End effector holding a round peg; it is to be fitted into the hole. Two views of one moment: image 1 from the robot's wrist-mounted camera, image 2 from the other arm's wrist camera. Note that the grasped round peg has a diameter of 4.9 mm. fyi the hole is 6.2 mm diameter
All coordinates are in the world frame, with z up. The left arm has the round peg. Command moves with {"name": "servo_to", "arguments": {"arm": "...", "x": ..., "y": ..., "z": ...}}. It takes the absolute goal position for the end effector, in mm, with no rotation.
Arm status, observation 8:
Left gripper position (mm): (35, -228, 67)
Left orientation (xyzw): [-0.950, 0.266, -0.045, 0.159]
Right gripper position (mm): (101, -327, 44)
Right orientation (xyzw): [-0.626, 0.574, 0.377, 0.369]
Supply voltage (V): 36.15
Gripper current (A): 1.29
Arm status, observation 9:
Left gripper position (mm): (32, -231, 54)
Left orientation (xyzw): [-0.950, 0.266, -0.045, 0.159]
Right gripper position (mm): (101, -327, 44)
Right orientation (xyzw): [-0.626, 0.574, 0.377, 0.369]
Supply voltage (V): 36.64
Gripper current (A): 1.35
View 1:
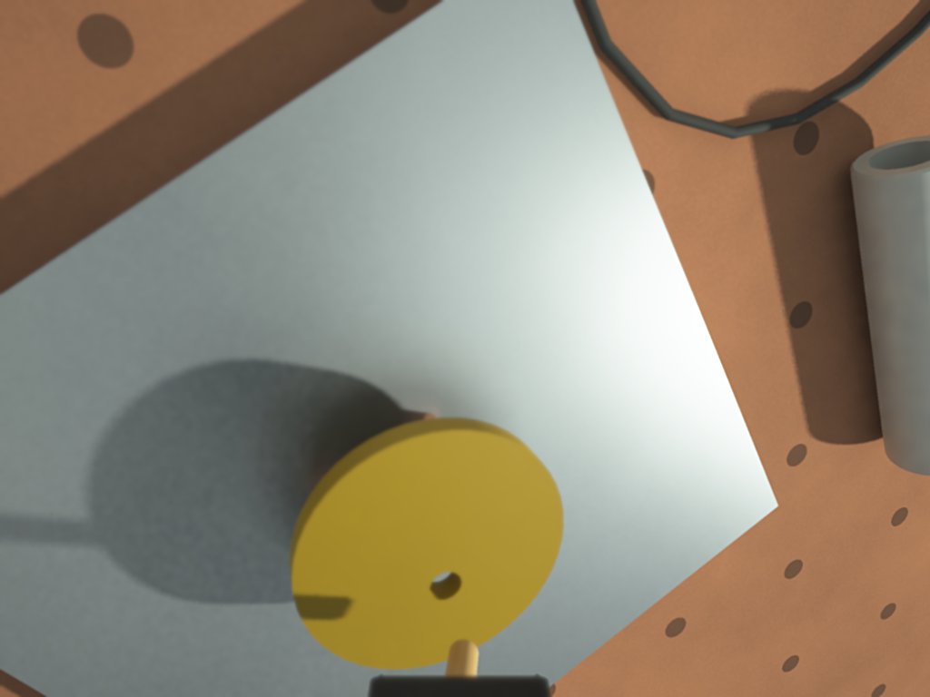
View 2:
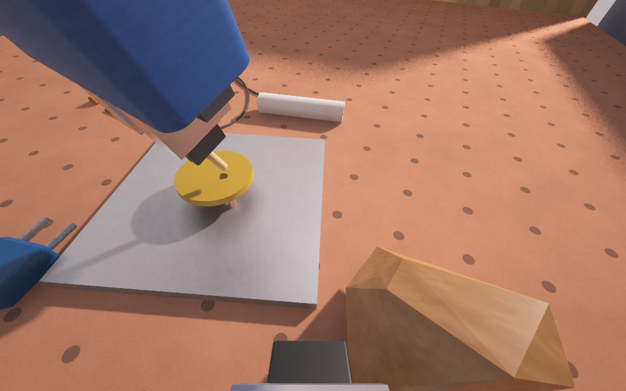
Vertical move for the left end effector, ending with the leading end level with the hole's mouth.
{"name": "servo_to", "arguments": {"arm": "left", "x": 32, "y": -231, "z": 44}}
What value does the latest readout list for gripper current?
1.35 A
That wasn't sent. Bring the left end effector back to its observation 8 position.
{"name": "servo_to", "arguments": {"arm": "left", "x": 35, "y": -228, "z": 67}}
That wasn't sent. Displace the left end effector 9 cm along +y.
{"name": "servo_to", "arguments": {"arm": "left", "x": 32, "y": -141, "z": 54}}
